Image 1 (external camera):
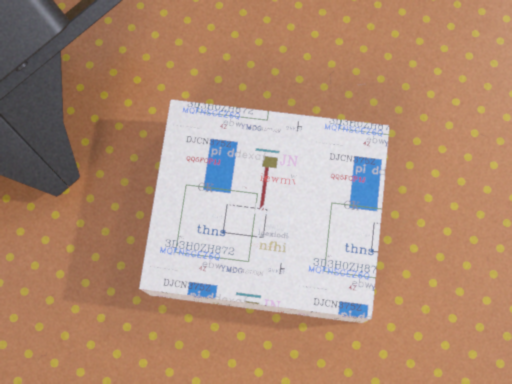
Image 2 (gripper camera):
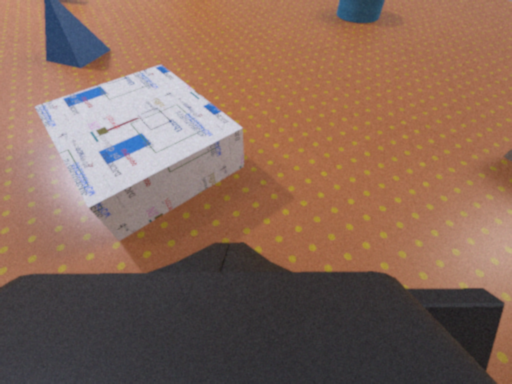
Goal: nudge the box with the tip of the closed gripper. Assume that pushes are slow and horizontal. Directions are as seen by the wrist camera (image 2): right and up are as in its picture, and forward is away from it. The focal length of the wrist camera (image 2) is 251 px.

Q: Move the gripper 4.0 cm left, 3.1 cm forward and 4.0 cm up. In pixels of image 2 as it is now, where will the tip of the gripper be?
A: [160, 158]

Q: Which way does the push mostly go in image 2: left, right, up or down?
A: up

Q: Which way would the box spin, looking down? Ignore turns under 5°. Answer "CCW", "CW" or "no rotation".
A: no rotation

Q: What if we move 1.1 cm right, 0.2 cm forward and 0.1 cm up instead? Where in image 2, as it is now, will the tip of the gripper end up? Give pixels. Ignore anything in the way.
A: [258, 243]

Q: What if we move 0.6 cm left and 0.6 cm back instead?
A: [212, 251]

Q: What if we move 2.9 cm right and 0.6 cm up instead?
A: [301, 234]

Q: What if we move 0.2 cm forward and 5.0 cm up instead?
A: [230, 126]
